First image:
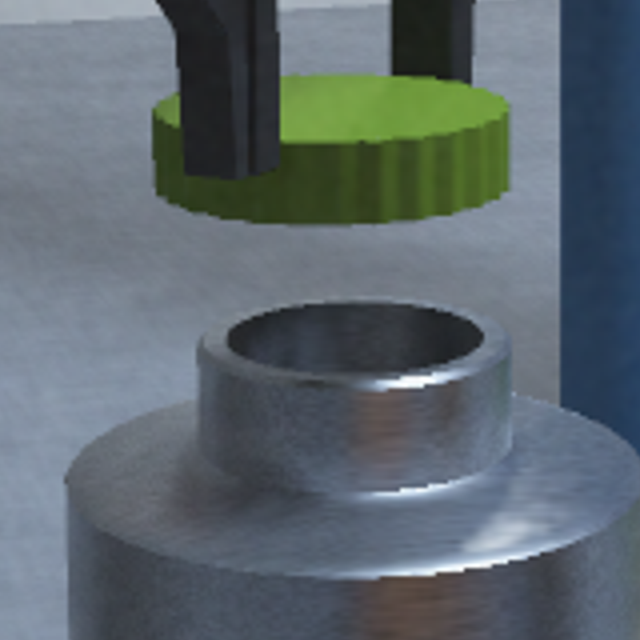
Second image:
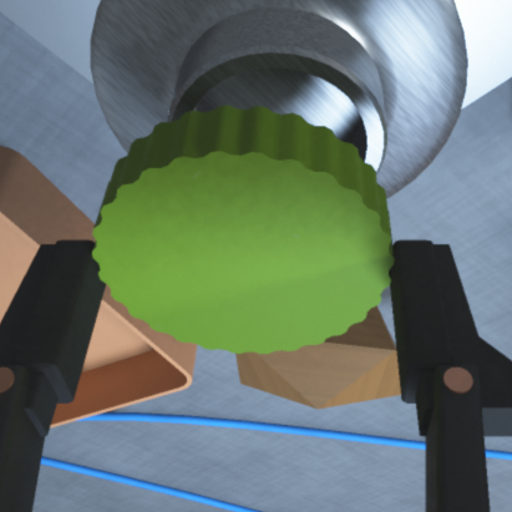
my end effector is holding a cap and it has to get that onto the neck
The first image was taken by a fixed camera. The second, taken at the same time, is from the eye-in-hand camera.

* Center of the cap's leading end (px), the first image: (332, 184)
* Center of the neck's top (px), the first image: (354, 336)
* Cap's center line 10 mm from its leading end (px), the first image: (332, 123)
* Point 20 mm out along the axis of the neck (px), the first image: (354, 217)
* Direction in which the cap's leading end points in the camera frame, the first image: [0.00, 0.99, 0.15]
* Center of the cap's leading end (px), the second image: (249, 222)
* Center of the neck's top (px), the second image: (277, 147)
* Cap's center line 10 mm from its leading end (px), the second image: (245, 258)
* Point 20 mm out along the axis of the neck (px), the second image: (273, 206)
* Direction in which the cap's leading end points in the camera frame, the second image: [0.00, -0.73, 0.69]
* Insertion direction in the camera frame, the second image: [0.00, -0.73, 0.69]
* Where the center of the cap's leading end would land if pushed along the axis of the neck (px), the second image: (256, 143)
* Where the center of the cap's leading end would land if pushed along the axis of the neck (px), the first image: (334, 342)
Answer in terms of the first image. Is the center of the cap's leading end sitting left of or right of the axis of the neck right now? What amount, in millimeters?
Left, 3 mm
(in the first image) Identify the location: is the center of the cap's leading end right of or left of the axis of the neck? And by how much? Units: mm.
Left, 3 mm
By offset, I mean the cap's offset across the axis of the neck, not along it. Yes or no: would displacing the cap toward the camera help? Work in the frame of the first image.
No
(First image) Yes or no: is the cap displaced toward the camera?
Yes
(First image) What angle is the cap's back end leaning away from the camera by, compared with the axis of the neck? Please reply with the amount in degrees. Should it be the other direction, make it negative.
0
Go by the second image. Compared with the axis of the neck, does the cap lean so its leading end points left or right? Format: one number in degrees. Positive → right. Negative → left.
0
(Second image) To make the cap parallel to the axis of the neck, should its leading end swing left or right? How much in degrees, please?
0°
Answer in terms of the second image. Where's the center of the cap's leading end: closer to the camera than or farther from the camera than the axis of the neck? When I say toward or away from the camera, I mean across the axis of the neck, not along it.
Closer
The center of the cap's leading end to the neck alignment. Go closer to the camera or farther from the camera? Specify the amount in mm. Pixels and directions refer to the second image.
Farther, 1 mm
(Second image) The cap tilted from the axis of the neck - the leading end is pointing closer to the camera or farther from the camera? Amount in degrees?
0°
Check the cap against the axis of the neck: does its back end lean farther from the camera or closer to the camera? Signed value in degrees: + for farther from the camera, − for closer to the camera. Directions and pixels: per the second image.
0
